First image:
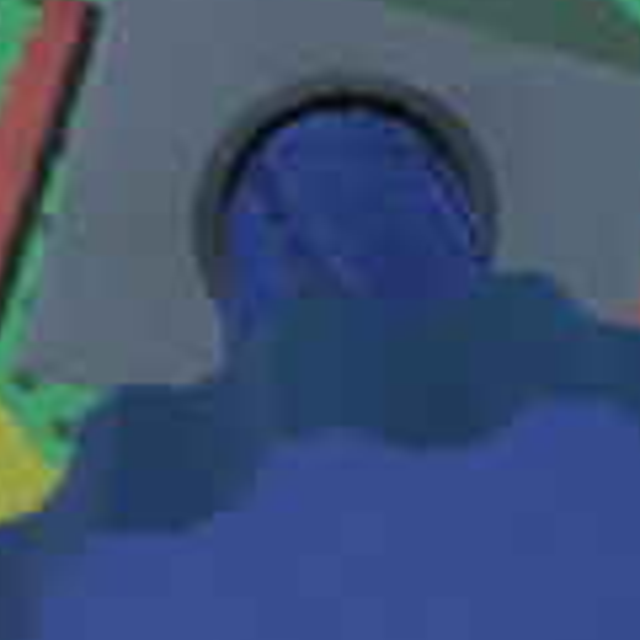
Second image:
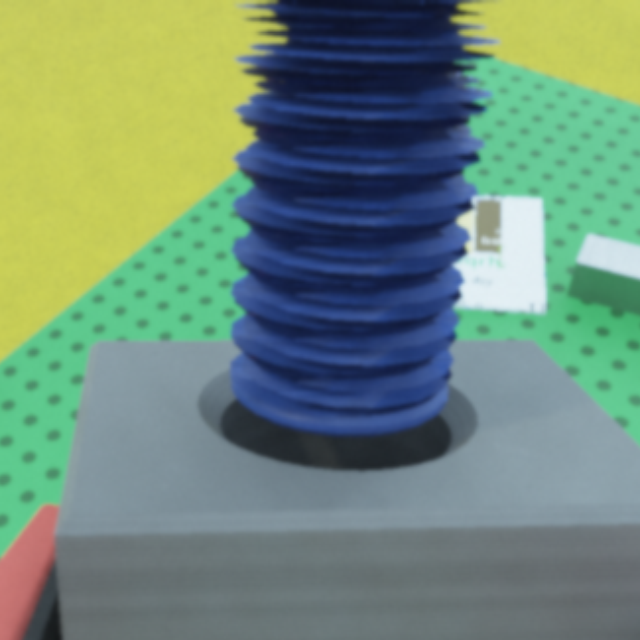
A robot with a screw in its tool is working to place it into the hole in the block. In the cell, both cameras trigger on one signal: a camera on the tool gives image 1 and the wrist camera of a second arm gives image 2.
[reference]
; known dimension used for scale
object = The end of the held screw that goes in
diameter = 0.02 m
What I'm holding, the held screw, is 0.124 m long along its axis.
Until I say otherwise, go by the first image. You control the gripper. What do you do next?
It's lined up and straight, so guide it straight in.
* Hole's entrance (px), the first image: x=345, y=226
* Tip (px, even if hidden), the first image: x=346, y=229
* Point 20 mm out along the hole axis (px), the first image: x=357, y=289
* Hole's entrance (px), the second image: x=336, y=404
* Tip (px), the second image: x=337, y=392
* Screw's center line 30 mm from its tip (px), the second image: x=368, y=18
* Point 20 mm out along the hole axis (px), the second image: x=355, y=176
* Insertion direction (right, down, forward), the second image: [-0.03, 0.88, 0.48]
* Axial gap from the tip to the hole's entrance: 1 mm
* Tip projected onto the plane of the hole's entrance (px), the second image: x=336, y=404
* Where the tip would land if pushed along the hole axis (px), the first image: x=345, y=226
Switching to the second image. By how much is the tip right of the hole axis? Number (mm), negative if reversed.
0
